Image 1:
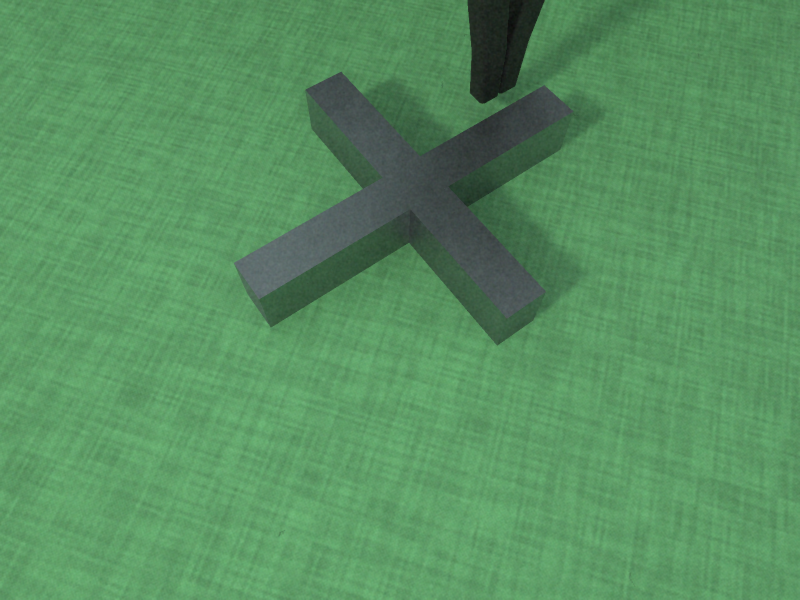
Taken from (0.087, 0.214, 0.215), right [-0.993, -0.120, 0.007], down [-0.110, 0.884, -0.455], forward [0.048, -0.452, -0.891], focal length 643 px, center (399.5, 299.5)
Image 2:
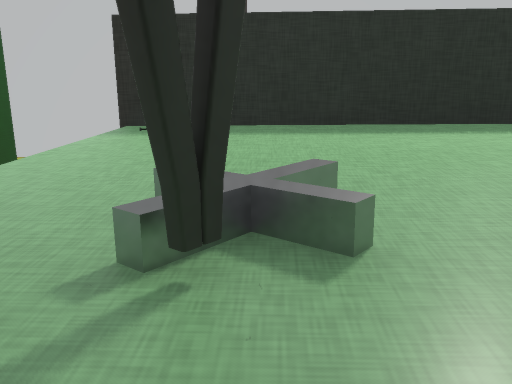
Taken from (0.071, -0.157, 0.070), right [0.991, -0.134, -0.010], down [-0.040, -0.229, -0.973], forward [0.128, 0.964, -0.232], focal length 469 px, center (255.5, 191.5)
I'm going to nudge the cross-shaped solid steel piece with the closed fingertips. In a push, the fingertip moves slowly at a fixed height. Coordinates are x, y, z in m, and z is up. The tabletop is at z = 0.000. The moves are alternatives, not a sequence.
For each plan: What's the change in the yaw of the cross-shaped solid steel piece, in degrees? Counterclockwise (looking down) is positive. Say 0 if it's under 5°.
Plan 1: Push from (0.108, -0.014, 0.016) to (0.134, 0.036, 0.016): 18
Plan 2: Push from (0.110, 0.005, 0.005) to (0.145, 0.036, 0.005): 24
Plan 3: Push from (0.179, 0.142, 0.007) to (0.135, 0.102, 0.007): 0
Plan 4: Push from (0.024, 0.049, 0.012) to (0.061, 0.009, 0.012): 21
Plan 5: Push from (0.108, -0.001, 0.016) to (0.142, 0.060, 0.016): 35
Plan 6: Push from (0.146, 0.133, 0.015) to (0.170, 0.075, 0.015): -37
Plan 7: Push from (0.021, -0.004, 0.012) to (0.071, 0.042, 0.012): 0
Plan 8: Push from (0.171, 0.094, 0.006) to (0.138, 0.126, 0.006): 19
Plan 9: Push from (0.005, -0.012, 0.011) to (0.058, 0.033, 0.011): 0
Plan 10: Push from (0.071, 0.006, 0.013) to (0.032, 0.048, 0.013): -29
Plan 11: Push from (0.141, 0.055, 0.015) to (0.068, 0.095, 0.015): 27
